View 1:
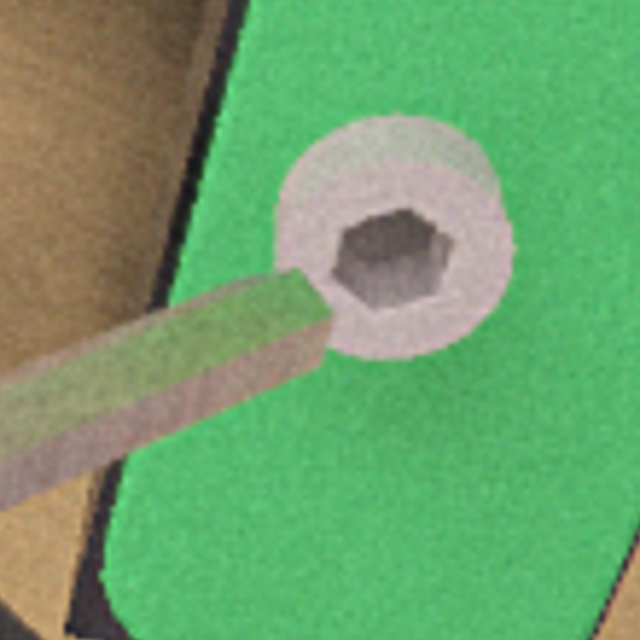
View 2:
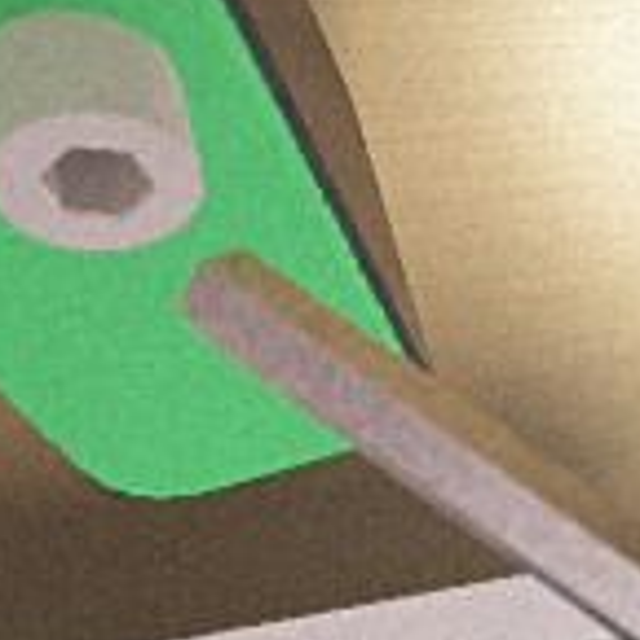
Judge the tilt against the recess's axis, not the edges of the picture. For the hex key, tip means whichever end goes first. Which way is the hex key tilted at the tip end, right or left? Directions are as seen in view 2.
Left
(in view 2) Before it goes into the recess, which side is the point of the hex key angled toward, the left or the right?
It's angled toward the left.
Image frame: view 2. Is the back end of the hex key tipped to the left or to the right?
right
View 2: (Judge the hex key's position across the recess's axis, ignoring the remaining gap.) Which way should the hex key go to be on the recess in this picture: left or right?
left
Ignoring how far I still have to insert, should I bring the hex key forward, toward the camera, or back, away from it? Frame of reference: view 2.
I should bring it back.
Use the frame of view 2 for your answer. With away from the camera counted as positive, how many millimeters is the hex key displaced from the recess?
-2 mm
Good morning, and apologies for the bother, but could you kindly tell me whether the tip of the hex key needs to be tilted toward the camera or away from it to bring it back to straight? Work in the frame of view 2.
Toward
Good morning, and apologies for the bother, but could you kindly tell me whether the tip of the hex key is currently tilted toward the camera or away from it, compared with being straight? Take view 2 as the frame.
Away
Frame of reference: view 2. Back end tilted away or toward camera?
toward
